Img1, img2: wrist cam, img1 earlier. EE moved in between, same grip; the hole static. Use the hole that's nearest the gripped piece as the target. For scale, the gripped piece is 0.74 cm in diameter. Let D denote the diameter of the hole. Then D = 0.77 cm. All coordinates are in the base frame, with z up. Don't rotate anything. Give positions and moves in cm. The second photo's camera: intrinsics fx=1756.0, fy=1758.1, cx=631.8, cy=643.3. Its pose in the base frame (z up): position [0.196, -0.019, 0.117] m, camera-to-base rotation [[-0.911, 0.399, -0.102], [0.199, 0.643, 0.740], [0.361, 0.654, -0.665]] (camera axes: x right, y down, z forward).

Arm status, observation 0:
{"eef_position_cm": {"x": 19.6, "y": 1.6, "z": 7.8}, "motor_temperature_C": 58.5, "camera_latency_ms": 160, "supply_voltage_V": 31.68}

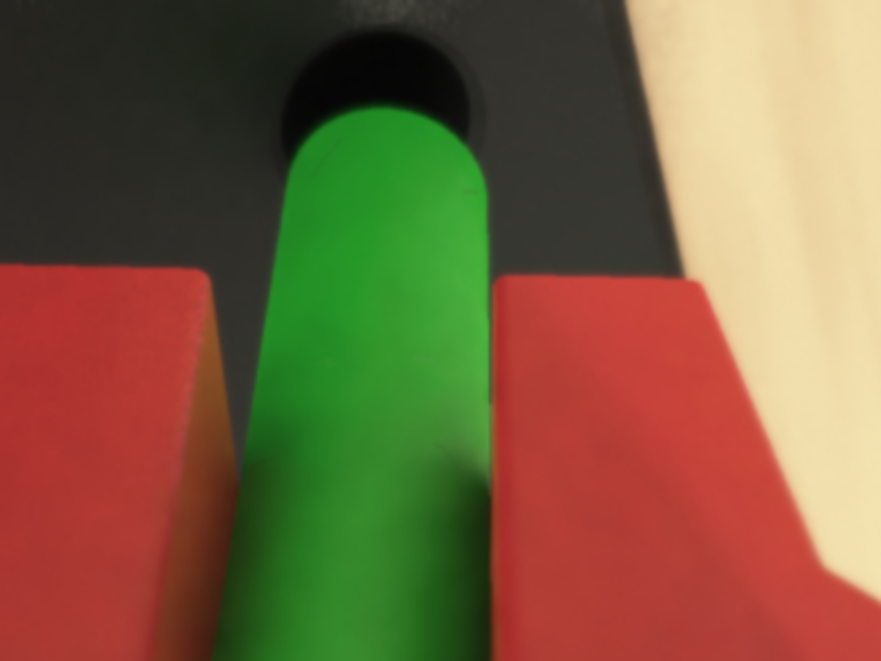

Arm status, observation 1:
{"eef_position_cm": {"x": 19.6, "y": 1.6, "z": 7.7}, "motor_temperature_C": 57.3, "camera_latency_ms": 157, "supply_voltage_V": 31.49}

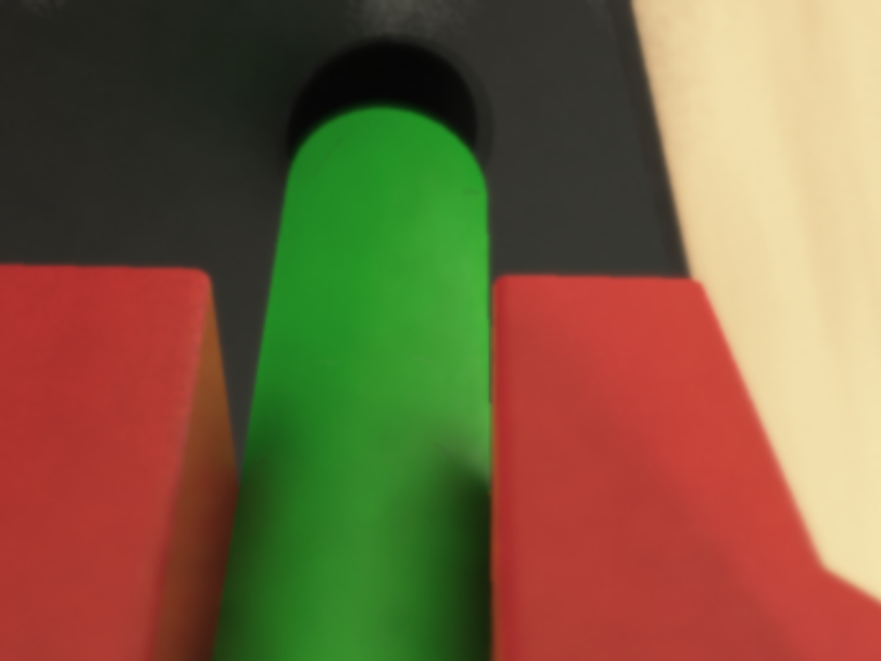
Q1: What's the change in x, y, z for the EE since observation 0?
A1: {"x": 0.0, "y": 0.0, "z": -0.1}
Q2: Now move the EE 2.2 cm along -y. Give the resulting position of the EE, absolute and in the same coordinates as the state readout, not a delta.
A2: {"x": 19.6, "y": -0.6, "z": 7.7}
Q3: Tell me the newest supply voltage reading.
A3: 31.49 V
